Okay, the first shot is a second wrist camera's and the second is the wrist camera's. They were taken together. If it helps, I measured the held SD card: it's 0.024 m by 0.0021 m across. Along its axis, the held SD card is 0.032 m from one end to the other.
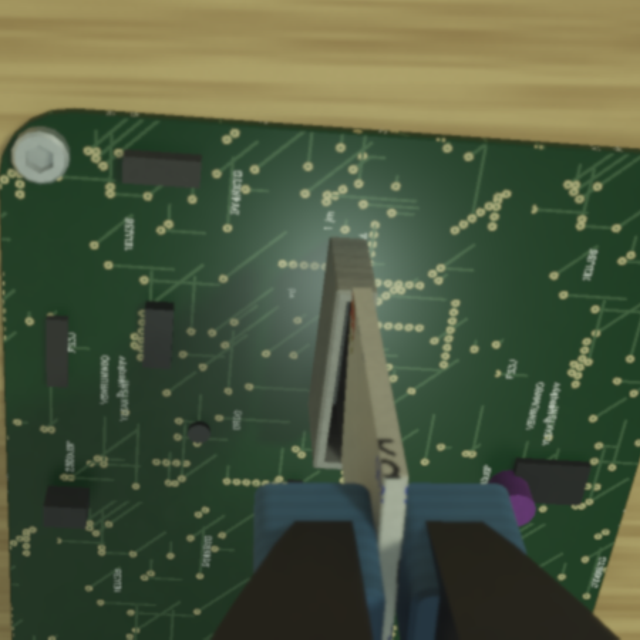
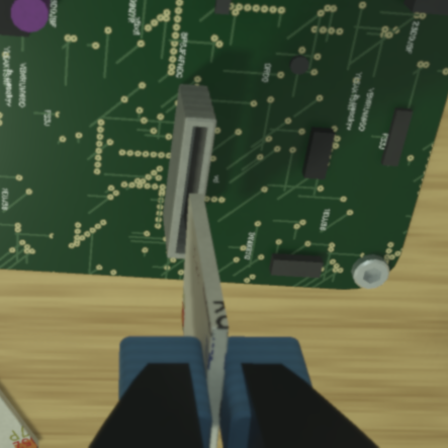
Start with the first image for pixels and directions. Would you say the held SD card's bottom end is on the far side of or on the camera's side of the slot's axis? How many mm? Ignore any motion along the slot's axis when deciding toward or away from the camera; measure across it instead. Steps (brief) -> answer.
The first image: leading end at (355, 377), slot at (344, 385)
The second image: leading end at (191, 257), slot at (190, 192)
Let g be the gap along the axis, d the offset away from the first image's camera, and s the offset to the right in the first image
s ≈ 1.5 mm
In the first image it looks -0.8 mm out along the axis: 0.58 g + 0.81 d - 0.01 s = -0.8
In the second image it looks 10.3 mm out along the axis: 0.51 g - 0.86 d - 0.03 s = 10.3
Solving: g = 8.4 mm, d = -7.0 mm
Answer: camera's side, 7.0 mm
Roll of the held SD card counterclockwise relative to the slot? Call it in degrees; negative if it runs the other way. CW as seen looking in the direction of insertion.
+4
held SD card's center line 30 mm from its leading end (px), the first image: (384, 565)
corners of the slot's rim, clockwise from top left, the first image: (346, 301), (366, 302), (342, 463), (324, 462)
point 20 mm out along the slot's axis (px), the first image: (358, 492)
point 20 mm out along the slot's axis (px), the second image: (203, 262)
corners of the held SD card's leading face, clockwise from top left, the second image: (189, 193), (202, 193), (193, 317), (181, 317)
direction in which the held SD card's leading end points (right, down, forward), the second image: [-0.01, -0.48, 0.88]
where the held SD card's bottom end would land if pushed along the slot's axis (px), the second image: (187, 229)
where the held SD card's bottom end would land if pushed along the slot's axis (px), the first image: (349, 337)
